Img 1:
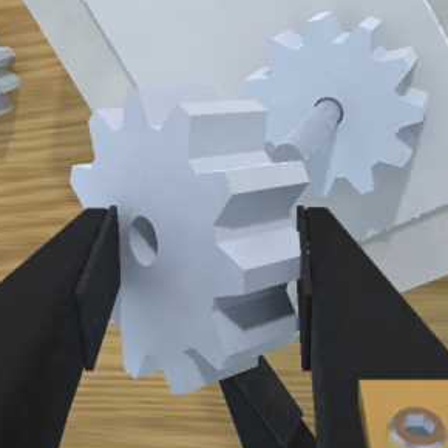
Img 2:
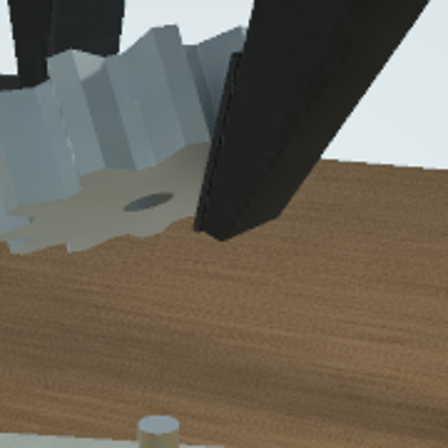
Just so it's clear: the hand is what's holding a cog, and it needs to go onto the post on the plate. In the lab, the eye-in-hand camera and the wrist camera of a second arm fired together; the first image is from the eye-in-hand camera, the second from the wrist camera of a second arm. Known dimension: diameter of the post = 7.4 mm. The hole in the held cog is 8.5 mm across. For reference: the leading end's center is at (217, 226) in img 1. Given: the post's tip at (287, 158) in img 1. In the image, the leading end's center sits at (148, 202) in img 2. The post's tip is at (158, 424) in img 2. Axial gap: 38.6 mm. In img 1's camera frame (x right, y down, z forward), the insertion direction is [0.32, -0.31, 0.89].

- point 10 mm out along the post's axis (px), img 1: (274, 173)
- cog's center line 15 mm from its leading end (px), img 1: (148, 239)
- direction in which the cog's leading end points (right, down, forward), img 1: [0.74, -0.09, 0.67]
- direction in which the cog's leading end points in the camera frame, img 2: [0.28, 0.96, 0.01]
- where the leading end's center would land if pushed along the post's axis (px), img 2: (150, 421)
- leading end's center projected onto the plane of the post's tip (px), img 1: (279, 158)
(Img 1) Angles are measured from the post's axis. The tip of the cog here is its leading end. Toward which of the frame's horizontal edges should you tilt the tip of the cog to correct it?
Toward the top edge
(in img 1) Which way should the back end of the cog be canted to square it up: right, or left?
It should be canted right.
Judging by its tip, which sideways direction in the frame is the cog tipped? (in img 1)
Right
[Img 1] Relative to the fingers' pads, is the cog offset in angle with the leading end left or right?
right
